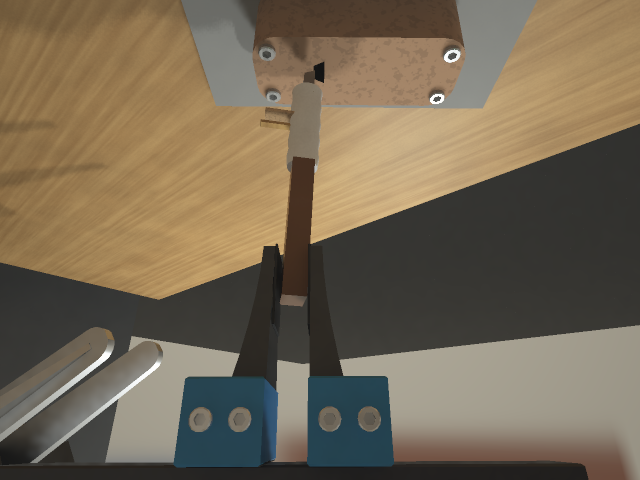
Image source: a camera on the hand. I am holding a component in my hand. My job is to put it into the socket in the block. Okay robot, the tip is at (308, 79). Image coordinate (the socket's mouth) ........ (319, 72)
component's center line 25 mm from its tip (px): (304, 138)
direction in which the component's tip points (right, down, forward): [0.04, -0.92, 0.38]
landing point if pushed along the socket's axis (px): (308, 67)

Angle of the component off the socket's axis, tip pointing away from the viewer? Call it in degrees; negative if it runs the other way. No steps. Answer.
-2

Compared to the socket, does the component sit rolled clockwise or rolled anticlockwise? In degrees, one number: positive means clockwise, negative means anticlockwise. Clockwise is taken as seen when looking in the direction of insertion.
+9

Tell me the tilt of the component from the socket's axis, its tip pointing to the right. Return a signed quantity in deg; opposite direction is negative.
+2

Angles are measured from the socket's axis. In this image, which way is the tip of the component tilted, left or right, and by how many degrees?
Right, 2 degrees

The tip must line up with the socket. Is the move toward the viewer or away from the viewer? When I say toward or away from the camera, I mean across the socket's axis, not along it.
away

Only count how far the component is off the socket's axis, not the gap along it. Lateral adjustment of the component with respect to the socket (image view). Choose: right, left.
Right

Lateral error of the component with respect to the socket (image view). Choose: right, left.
Left
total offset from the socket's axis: 4.3 mm
